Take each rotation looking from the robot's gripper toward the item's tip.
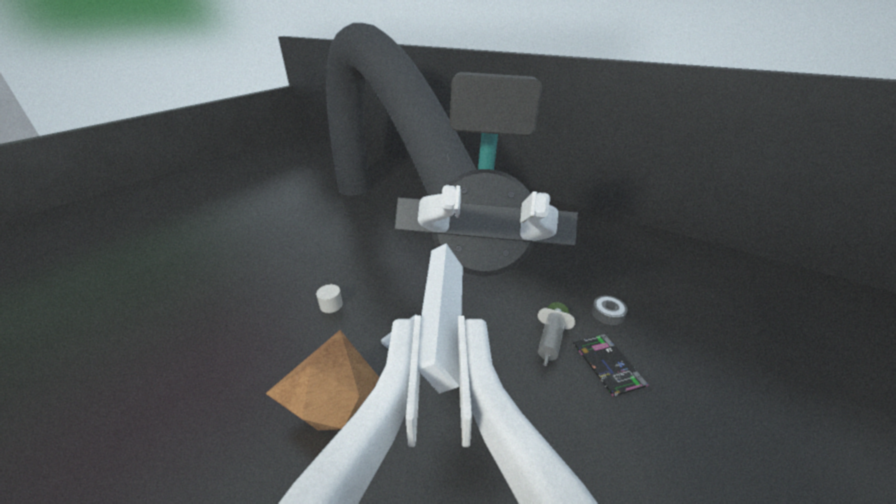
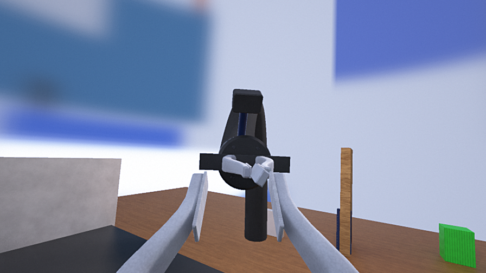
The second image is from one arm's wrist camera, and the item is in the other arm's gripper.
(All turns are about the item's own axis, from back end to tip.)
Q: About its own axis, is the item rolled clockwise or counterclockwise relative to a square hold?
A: counterclockwise
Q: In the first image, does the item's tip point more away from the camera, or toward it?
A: away
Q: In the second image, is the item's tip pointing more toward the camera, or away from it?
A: toward
